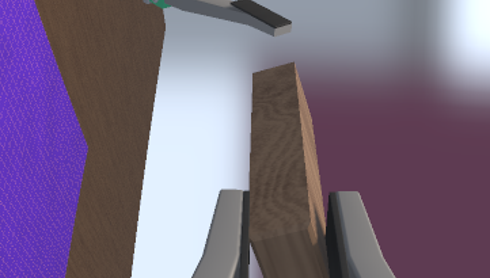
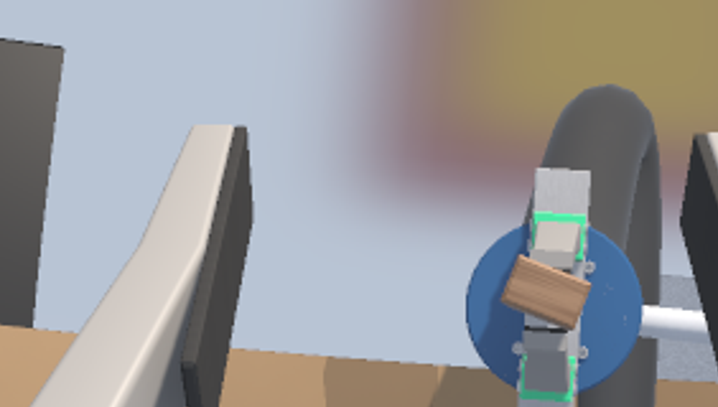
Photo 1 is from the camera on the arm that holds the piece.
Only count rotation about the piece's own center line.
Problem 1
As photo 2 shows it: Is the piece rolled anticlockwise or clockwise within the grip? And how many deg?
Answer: clockwise, 18°

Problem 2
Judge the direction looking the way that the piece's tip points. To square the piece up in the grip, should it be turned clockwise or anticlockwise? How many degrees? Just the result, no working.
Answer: clockwise, 18°

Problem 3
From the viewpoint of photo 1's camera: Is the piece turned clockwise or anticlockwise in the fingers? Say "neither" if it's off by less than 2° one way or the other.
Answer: anticlockwise

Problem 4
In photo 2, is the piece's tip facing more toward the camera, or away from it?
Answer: toward
